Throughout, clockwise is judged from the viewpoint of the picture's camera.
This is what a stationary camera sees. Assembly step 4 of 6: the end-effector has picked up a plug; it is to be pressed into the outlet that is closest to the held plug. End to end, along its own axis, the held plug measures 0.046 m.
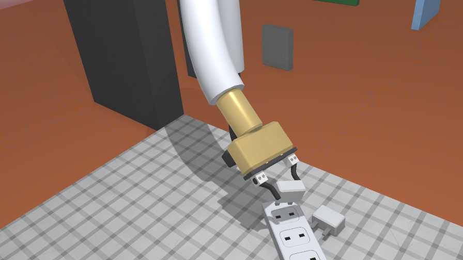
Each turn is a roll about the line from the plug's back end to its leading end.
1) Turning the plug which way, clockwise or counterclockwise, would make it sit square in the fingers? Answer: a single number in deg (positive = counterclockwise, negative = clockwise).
29
